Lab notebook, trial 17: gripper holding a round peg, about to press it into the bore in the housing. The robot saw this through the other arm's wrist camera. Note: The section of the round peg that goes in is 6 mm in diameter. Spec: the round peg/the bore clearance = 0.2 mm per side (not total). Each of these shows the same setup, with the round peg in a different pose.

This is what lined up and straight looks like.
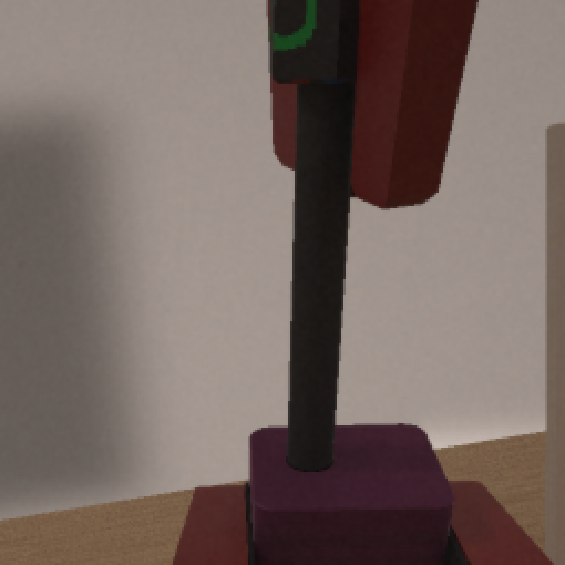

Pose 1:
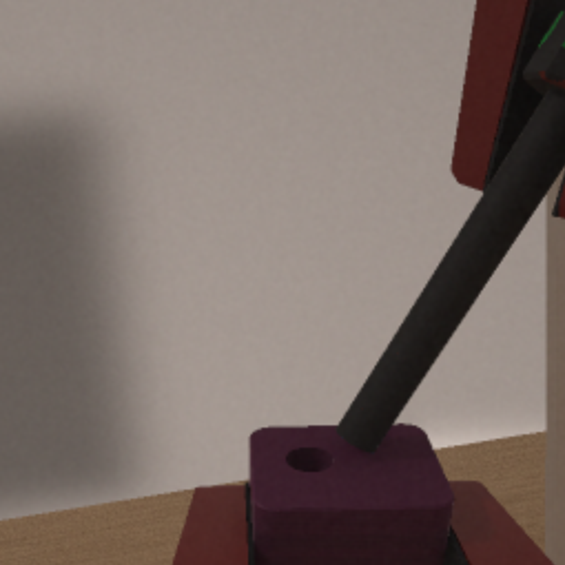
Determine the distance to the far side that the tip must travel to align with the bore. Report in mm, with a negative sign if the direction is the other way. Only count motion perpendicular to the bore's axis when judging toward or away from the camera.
-3
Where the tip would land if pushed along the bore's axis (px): (354, 450)

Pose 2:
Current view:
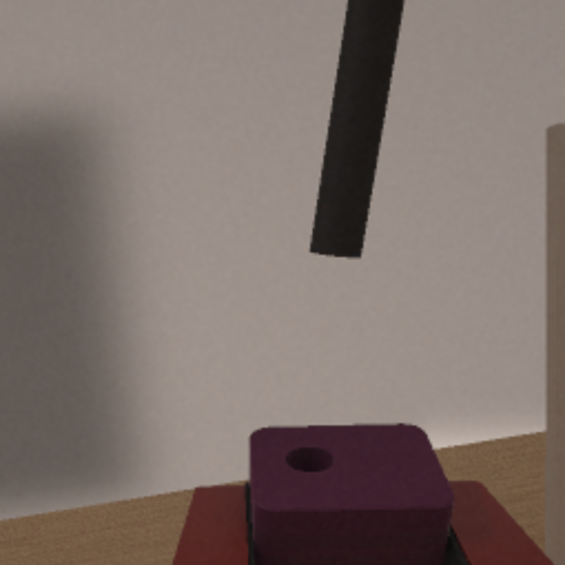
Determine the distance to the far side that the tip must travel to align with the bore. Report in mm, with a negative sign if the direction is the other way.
-3
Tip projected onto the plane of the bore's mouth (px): (323, 447)

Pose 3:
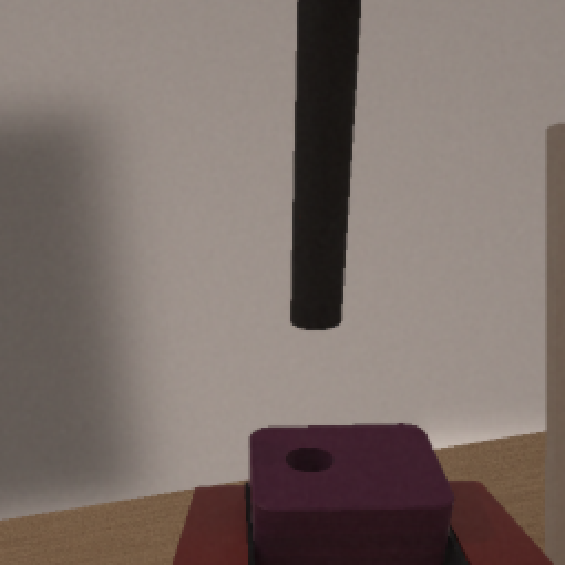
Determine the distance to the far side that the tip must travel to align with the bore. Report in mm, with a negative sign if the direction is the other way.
0
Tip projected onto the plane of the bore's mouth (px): (309, 459)

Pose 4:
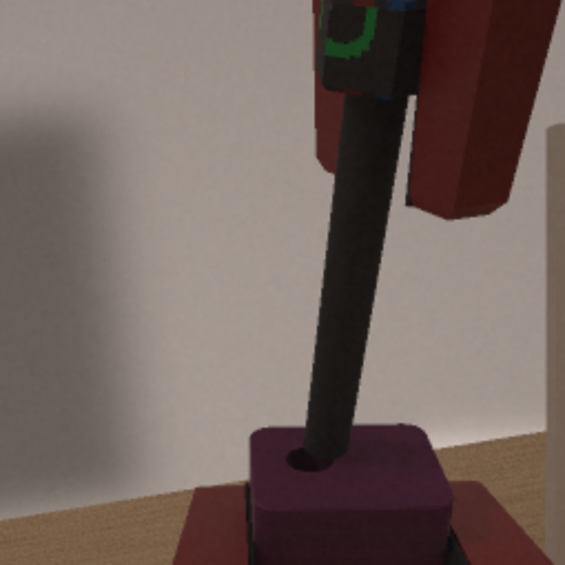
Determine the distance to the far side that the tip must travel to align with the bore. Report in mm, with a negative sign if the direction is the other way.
-3
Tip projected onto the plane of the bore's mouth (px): (325, 450)

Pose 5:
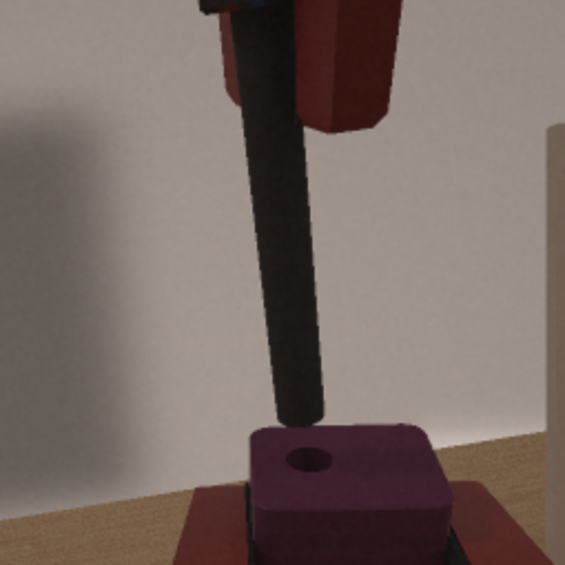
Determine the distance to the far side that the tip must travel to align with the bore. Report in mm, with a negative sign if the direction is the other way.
1
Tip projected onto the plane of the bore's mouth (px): (299, 463)
